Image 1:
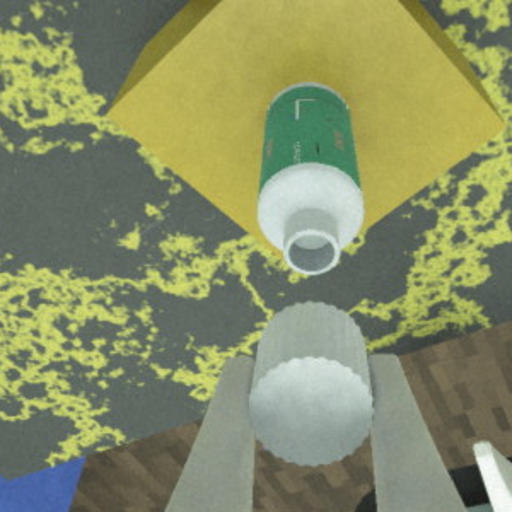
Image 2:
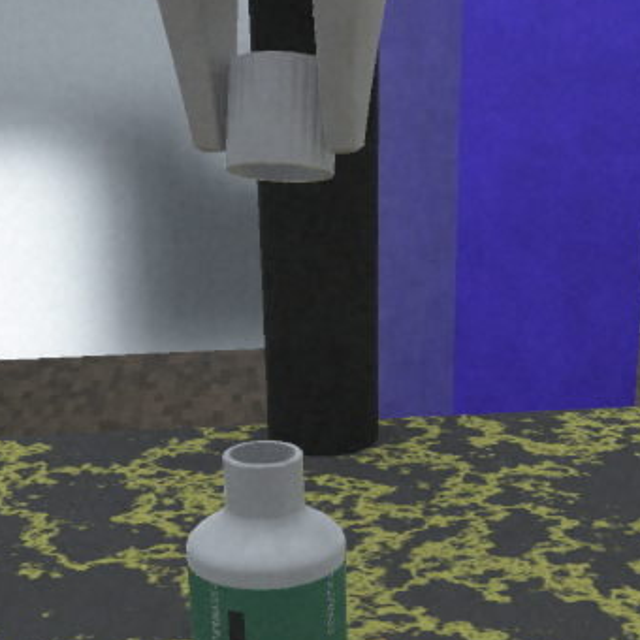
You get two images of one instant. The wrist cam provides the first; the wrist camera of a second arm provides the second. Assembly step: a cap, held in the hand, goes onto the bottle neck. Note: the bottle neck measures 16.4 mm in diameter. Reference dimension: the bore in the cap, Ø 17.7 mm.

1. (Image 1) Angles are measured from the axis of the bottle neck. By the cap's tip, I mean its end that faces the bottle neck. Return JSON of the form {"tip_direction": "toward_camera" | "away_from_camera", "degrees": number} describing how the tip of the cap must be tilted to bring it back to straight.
{"tip_direction": "toward_camera", "degrees": 16}

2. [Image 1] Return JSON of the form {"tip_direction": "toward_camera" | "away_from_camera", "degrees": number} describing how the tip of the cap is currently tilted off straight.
{"tip_direction": "away_from_camera", "degrees": 16}

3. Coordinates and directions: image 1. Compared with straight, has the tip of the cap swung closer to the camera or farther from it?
farther

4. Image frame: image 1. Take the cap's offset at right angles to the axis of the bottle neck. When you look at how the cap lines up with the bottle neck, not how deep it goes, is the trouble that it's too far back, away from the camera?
No

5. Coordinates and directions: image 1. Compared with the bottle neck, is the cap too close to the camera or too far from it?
Too close

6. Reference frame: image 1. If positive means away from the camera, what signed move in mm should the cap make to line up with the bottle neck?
+17 mm
